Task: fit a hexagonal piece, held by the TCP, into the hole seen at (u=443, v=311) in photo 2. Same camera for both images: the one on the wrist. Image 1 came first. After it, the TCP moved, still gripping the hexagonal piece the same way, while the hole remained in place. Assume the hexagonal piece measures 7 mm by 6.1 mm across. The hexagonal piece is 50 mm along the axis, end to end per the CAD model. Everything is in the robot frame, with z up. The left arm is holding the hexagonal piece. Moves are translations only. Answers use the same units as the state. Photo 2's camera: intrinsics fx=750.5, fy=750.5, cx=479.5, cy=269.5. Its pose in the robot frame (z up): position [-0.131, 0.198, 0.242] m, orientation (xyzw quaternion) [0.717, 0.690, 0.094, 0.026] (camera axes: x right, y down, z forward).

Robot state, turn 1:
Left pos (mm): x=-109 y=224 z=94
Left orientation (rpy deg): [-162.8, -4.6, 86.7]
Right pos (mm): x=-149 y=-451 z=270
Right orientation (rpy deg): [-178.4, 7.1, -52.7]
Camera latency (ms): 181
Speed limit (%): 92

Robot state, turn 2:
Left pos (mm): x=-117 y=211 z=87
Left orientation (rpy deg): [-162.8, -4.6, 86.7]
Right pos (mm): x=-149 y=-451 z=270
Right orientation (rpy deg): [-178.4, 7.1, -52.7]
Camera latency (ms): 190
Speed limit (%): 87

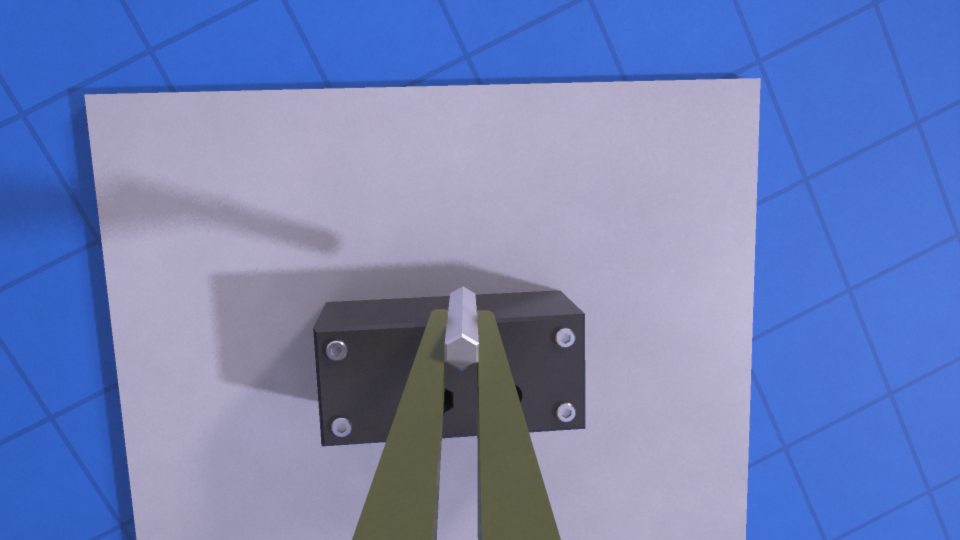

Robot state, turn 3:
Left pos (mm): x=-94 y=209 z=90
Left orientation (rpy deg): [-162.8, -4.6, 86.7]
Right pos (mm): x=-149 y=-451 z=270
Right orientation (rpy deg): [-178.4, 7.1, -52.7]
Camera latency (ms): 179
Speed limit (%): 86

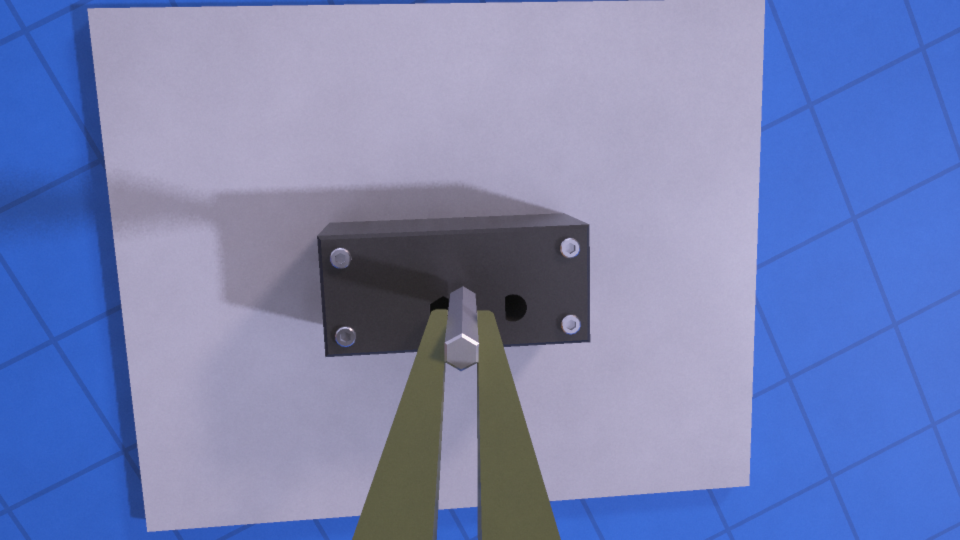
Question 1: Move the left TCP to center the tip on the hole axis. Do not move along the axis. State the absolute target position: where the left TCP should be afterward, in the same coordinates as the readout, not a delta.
x=-90 y=205 z=90
